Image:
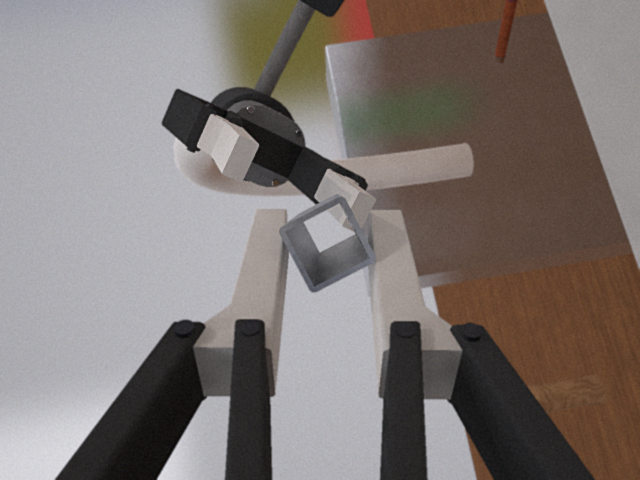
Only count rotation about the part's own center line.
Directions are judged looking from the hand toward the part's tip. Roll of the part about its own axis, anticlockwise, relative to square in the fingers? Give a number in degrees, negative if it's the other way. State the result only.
28
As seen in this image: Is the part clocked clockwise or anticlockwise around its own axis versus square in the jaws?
anticlockwise
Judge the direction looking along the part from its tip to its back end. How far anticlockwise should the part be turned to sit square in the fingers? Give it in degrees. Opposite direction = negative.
28
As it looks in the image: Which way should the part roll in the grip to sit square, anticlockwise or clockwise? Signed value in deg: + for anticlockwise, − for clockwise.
-28
